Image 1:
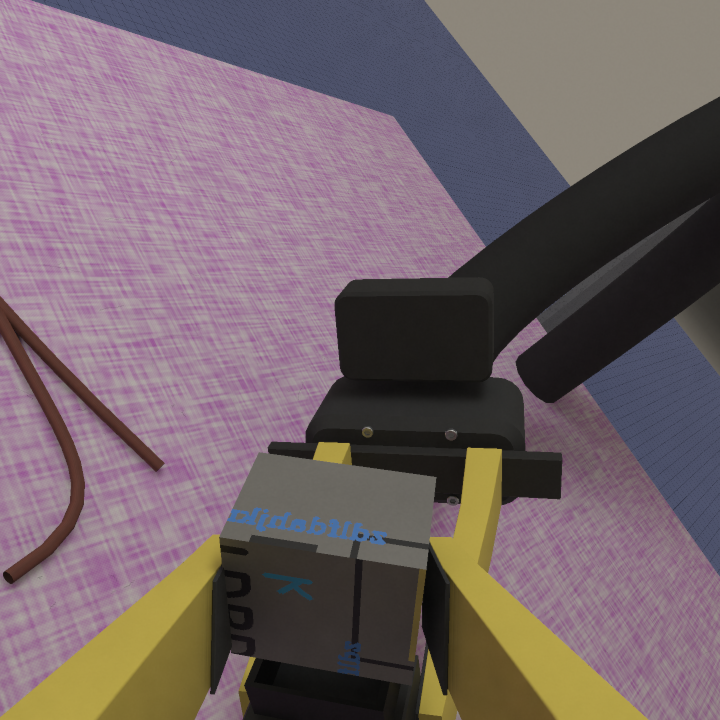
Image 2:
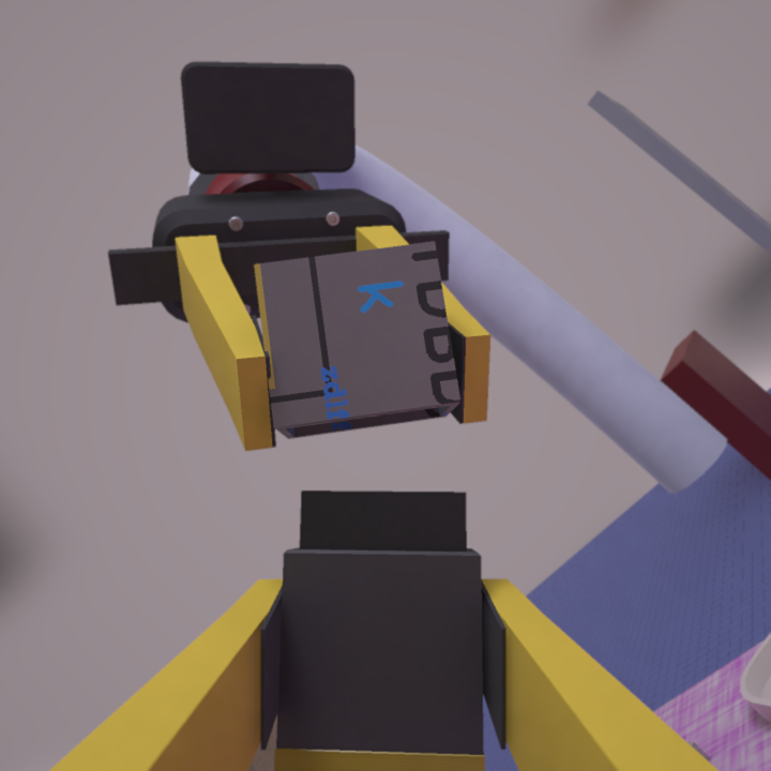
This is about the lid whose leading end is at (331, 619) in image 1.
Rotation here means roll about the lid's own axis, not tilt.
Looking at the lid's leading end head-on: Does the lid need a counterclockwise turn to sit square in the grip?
No
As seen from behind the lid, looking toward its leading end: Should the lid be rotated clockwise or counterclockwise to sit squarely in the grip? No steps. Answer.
Counterclockwise
